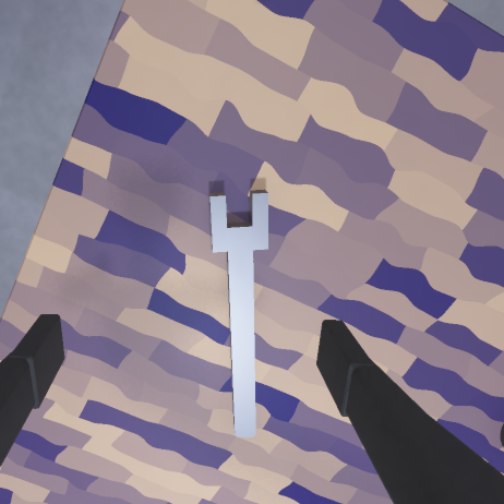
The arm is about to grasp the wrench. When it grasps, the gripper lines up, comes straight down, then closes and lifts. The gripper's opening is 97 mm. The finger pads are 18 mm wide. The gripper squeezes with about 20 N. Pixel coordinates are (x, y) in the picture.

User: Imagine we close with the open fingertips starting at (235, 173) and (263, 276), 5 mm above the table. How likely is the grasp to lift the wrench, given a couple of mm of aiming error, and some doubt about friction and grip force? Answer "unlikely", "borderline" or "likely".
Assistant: borderline
